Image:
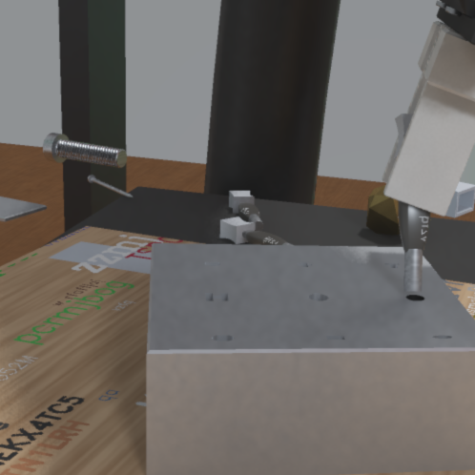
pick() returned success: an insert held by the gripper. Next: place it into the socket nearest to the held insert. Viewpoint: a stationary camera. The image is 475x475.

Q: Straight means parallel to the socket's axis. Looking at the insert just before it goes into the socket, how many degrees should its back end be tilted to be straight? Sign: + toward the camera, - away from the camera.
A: +19.1°
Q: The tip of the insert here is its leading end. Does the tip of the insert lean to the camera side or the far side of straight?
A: It leans to the camera side, by 19.1°.
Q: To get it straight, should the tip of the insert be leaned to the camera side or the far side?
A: Lean it 19.1° to the far side.
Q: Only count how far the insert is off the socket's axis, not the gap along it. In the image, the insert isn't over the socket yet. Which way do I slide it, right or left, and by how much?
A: Right, 1.0 mm
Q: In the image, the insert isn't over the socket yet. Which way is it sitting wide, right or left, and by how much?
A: Left, 1.0 mm
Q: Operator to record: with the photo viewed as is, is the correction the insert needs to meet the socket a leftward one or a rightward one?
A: Rightward
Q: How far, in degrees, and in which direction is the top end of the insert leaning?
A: 4.5° to the left
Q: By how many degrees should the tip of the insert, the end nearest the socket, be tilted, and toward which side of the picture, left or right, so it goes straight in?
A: 4.5° to the left
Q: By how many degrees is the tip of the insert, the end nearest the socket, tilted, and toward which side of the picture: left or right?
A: 4.5° to the right
